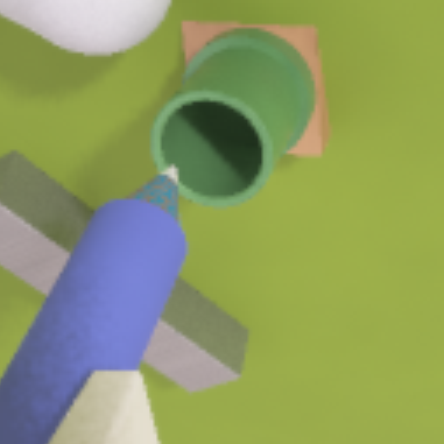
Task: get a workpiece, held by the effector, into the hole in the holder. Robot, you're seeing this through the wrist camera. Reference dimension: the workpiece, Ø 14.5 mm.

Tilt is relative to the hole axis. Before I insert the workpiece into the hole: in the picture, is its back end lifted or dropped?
Dropped

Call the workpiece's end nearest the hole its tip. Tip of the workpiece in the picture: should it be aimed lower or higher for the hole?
lower

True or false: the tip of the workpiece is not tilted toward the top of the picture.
False

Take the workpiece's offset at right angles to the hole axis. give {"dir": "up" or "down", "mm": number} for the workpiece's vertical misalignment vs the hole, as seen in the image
{"dir": "up", "mm": 4}

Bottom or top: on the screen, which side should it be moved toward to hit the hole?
bottom
